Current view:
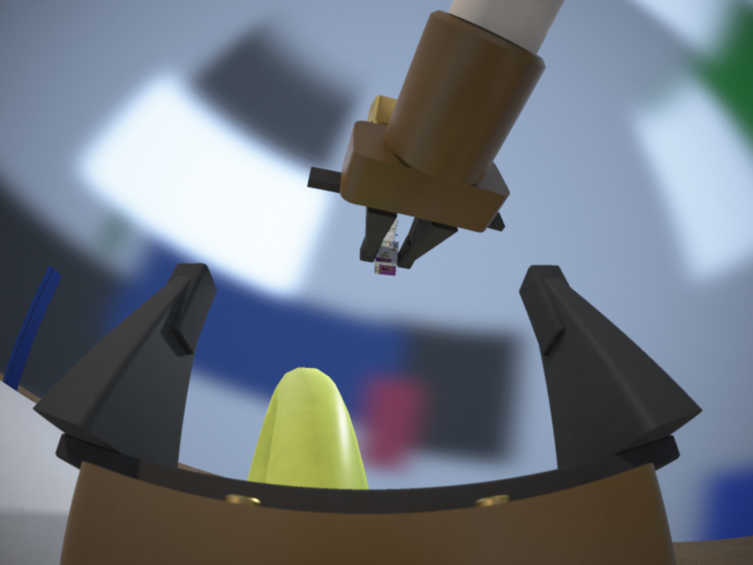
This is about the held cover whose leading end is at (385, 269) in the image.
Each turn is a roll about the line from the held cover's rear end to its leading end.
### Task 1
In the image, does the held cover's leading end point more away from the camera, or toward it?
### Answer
Toward

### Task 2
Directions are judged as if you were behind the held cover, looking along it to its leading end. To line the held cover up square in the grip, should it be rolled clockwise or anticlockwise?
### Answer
Anticlockwise

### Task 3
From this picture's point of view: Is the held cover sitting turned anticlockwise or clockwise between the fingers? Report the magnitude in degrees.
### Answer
Anticlockwise, 15°
